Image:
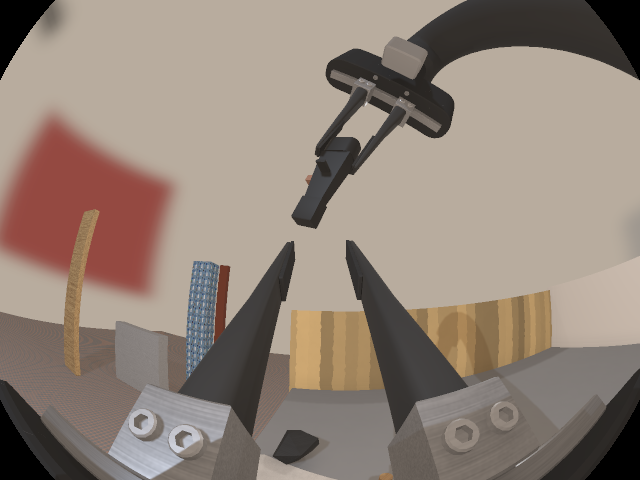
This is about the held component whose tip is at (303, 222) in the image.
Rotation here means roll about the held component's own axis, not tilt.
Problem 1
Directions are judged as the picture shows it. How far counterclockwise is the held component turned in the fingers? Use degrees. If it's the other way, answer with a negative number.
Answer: 30
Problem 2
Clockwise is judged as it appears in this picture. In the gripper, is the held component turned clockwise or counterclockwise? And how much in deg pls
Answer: Counterclockwise, 30°
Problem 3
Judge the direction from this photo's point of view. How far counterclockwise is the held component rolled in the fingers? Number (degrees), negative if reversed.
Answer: 30
